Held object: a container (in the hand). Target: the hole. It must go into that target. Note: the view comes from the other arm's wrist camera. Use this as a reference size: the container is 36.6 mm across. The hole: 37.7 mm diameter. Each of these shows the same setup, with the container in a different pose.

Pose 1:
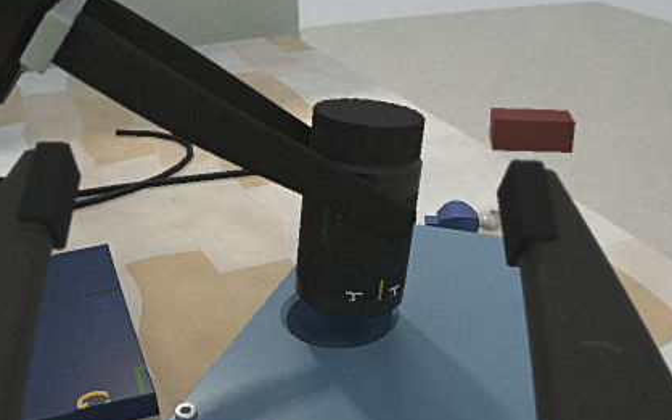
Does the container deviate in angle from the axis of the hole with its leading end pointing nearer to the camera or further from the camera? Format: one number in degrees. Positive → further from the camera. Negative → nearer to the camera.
-5

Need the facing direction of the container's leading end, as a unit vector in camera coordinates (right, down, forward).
[-0.08, 0.94, 0.32]

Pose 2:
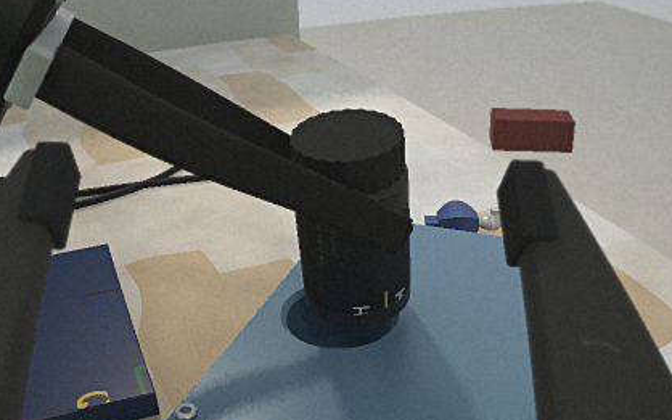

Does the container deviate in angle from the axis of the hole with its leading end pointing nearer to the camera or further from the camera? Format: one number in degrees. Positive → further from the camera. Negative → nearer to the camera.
7

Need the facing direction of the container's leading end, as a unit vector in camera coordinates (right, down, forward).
[0.09, 0.86, 0.50]

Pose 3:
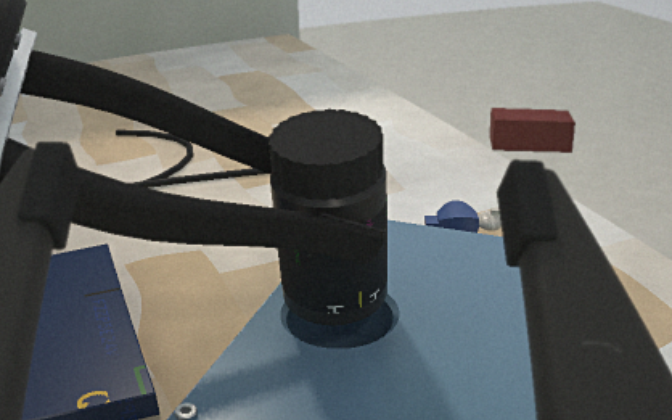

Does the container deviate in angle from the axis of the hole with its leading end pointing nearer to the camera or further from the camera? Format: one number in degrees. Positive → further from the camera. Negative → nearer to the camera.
8

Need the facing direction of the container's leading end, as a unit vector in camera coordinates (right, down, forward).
[0.07, 0.85, 0.52]

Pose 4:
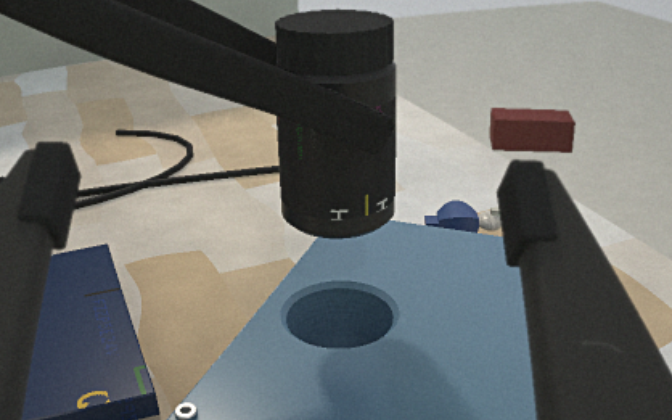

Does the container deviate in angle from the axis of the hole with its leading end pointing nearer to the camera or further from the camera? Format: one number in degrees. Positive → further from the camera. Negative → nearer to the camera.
0

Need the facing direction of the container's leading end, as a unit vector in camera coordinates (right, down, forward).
[0.04, 0.92, 0.40]

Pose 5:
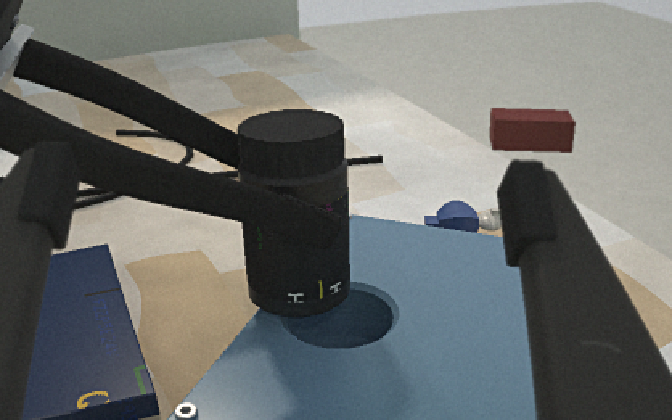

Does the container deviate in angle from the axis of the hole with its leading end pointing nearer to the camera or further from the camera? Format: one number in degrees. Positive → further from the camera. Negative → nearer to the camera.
-2

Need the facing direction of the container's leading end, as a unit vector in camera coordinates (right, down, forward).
[0.04, 0.93, 0.37]

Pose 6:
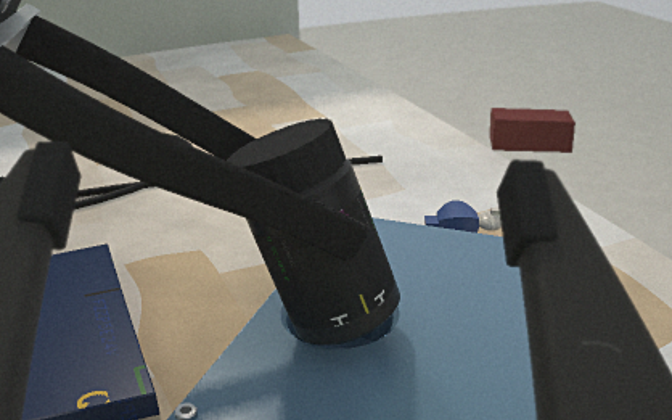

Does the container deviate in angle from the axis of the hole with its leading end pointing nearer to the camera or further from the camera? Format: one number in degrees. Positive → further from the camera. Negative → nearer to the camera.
-6

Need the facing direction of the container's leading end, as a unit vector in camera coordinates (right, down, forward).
[0.36, 0.89, 0.27]
